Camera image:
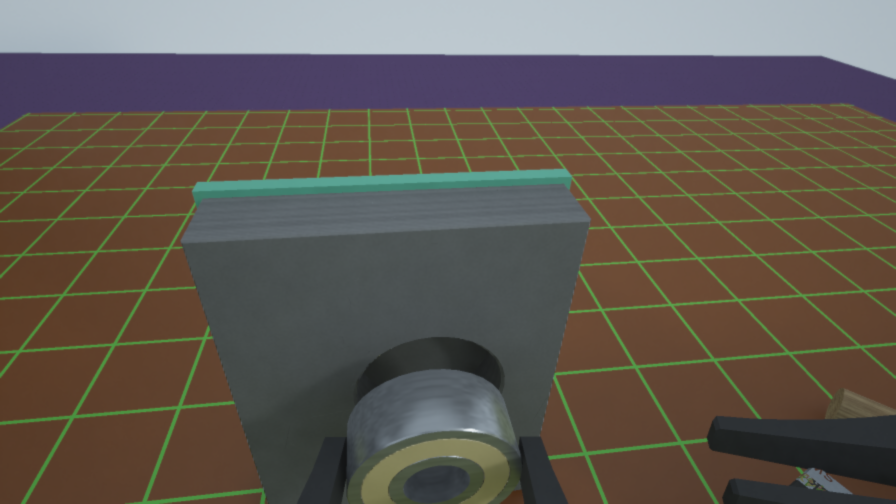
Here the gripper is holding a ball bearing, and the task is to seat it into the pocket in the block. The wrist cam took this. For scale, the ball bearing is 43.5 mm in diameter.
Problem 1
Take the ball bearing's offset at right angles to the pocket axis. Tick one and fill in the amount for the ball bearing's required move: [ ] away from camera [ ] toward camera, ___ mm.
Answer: Away from camera, 4 mm

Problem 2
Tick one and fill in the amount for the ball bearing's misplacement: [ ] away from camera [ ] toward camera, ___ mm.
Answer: Toward camera, 4 mm

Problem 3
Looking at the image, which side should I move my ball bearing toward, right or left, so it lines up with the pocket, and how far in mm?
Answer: Right, 2 mm

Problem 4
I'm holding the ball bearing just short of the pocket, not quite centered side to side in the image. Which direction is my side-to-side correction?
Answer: Rightward.
